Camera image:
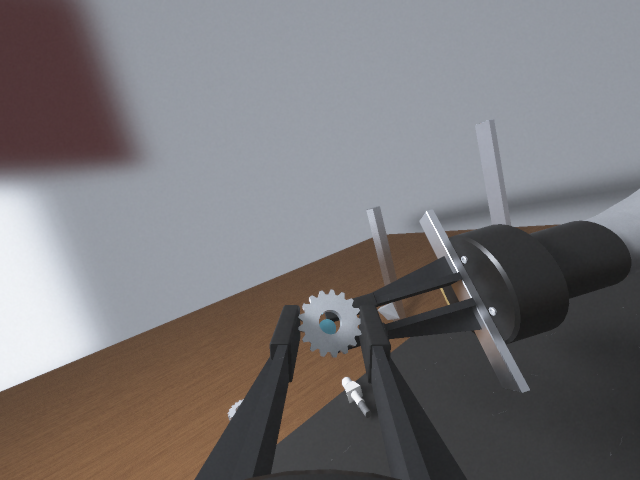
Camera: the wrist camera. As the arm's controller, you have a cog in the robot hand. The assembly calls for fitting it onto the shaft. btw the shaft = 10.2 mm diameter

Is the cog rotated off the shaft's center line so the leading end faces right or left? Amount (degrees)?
Left, 6°
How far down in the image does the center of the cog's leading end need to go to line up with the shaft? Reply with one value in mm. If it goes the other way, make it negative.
2
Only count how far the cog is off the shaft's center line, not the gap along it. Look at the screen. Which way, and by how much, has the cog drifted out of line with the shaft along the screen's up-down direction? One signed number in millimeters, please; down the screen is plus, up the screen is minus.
-2 mm
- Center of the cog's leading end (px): (329, 323)
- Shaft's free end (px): (327, 328)
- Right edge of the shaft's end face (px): (336, 328)
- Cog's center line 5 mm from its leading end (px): (330, 322)
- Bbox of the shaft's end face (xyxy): [318, 319, 336, 338]
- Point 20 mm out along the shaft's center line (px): (326, 325)
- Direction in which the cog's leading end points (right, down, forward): [-0.06, 0.41, 0.91]
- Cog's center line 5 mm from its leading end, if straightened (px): (329, 322)
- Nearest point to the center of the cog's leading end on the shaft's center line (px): (327, 327)
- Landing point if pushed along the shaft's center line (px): (329, 324)
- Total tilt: 6°
